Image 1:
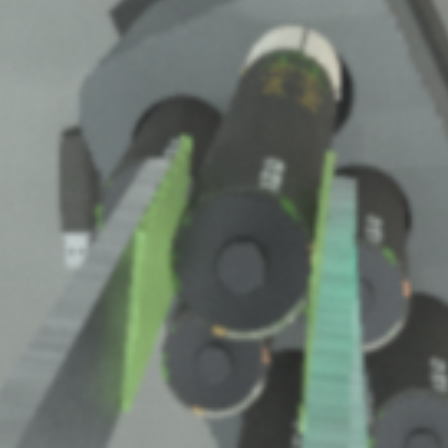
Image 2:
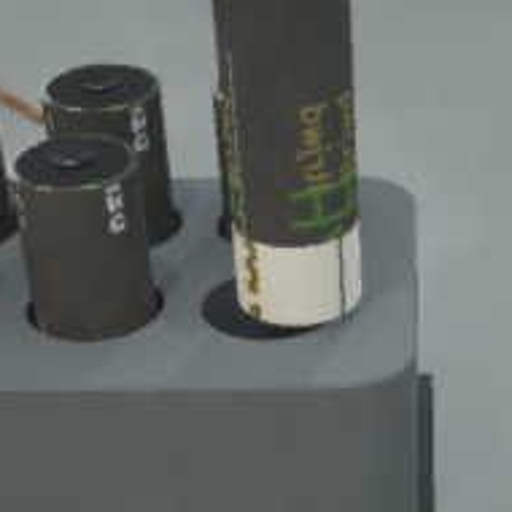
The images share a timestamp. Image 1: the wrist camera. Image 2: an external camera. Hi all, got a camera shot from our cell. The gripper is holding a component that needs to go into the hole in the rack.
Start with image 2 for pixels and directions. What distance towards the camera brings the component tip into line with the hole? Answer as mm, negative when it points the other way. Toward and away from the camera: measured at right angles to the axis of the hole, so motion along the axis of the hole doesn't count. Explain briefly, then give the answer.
Image 2: tip at [299, 295], hole at [269, 304]
Image 1: tip at [293, 73], hole at [302, 92]
Let g be the gap along the axis, d the offset away from image 2's camera, and s the offset to the right in image 2
s ≈ 5.2 mm
In image 2 it looks 1.2 mm out along the axis: 0.87 g + 0.49 d - 0.01 s = 1.2
In image 1 it looks -3.0 mm across the axis (right is positive): -0.73 d - 0.69 s = -3.0
Solving: g = 1.9 mm, d = -0.8 mm
Answer: -0.8

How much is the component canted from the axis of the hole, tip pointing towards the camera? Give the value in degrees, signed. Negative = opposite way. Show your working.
Tip at [299, 295]
30 mm back along its center line: [289, 128]
If it were straight, that would be at [289, 128]
The difference has a component of 0.0 px farther from the camera
At about 2.64 px/mm, that's 0.0 / 2.64 = 0.0 mm
Its back end leans asin(0.0 / 30) = 0° that way
Answer: 0
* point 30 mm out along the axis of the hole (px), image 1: [287, 156]
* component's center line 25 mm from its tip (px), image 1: [280, 121]
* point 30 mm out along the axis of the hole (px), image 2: [257, 138]
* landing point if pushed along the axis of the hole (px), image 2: [300, 305]
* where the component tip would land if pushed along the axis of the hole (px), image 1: [293, 70]

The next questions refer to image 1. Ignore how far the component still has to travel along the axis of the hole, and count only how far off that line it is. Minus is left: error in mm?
-3.0 mm

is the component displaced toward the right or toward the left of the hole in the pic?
toward the left
